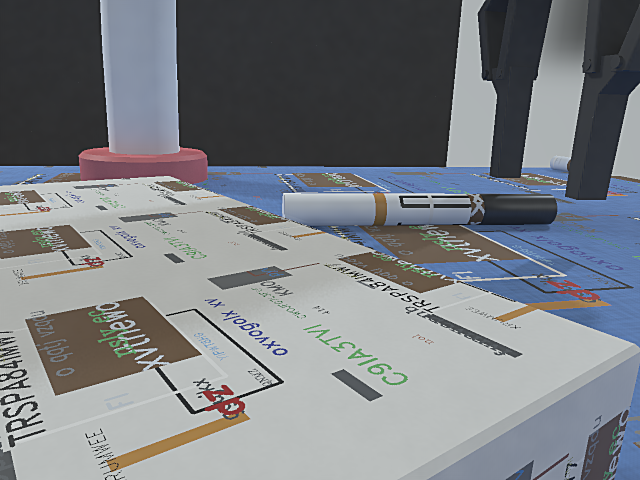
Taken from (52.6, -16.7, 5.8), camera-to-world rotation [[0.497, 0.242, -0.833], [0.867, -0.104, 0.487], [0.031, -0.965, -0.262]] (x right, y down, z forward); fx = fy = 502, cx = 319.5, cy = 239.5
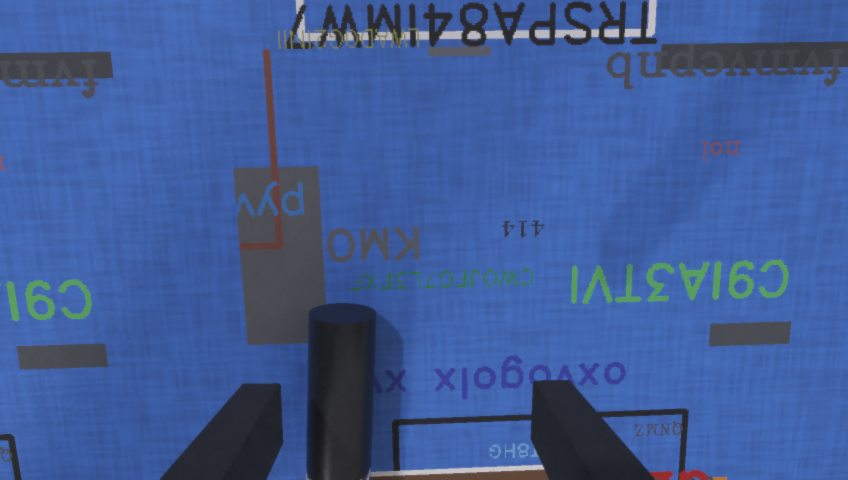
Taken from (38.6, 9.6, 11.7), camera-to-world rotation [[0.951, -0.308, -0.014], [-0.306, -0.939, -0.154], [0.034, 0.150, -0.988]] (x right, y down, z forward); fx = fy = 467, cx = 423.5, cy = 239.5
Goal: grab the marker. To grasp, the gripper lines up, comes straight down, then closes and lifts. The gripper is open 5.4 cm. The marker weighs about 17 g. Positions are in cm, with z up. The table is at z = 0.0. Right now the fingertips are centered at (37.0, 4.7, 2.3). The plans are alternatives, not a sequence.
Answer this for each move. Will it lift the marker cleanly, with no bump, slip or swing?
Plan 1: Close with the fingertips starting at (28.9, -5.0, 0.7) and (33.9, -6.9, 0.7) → Yes
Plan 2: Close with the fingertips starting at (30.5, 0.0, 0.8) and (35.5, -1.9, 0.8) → Yes
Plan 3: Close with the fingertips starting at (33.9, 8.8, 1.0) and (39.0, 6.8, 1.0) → No
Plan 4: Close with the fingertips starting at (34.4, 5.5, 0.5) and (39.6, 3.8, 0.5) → Yes
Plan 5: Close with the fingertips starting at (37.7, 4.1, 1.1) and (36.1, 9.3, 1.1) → No
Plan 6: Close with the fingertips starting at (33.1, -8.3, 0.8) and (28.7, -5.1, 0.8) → No
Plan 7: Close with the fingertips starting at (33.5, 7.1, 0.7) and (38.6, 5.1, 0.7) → Yes
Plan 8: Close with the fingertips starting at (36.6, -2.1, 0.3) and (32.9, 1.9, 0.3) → Yes
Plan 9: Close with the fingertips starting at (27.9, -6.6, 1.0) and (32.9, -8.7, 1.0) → No
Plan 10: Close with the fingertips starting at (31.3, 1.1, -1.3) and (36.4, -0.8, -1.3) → No
